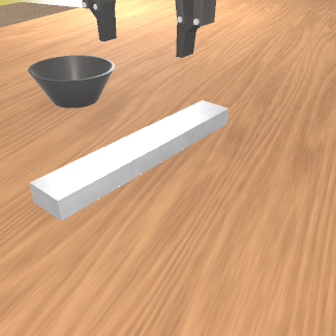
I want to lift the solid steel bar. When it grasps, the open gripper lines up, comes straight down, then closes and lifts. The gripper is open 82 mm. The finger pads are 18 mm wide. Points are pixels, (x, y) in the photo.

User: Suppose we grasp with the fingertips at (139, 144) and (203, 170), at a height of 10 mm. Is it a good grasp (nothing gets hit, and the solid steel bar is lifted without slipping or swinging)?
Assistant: No
